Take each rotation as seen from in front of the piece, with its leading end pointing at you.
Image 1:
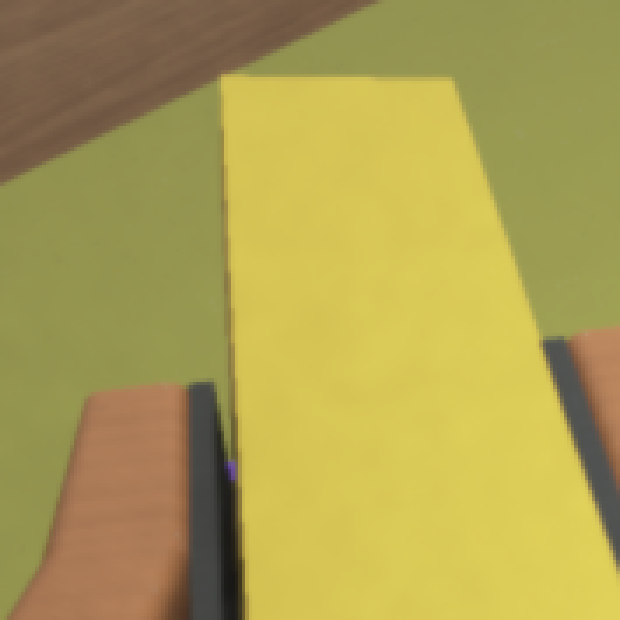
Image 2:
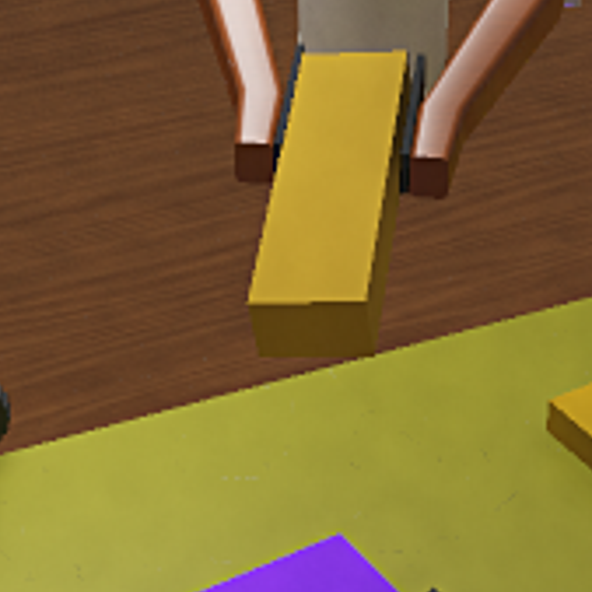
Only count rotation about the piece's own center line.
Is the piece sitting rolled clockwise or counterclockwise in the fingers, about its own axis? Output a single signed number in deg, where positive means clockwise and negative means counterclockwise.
-8.0

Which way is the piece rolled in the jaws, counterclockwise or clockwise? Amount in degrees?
8.0 deg counterclockwise
